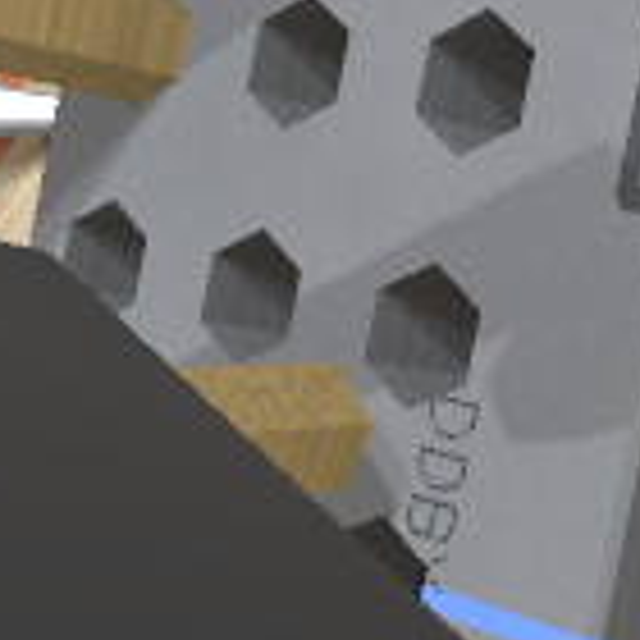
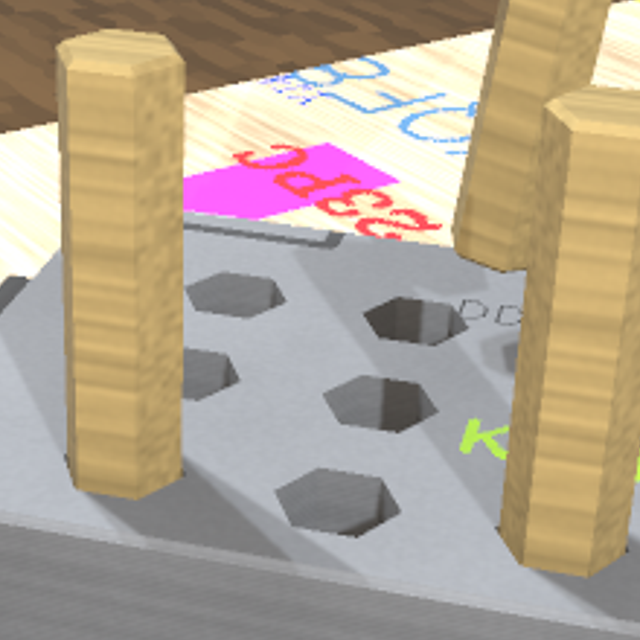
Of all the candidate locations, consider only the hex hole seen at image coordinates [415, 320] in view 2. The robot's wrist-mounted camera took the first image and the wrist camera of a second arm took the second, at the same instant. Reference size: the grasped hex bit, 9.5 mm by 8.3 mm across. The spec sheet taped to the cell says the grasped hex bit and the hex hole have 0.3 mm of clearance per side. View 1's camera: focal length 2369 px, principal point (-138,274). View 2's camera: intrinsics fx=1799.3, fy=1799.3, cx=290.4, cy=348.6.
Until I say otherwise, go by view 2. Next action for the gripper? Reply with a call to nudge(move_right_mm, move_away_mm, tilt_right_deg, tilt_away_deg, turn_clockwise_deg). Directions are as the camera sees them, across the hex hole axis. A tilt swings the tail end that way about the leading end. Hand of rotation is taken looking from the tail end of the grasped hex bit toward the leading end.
nudge(-6.8, 0.9, -7, 0, -15)
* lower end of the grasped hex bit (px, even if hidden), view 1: (321,427)
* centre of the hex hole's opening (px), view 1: (421,336)
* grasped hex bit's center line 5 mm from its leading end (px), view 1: (268,430)
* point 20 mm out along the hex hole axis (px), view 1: (214,304)
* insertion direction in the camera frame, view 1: [0.78, 0.12, 0.61]
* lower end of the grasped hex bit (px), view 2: (496,252)
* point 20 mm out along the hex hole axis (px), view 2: (430,117)
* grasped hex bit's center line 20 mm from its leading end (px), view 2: (545,41)
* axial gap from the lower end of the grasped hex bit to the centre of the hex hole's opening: 8.0 mm
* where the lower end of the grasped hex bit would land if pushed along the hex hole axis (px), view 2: (489,331)
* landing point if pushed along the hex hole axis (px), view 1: (400,436)
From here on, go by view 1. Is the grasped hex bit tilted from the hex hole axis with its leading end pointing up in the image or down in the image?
up
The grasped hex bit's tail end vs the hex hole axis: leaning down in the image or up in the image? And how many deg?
down, 7°
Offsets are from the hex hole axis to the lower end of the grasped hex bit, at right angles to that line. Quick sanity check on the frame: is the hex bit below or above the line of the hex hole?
Below
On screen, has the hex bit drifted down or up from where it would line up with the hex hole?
Down
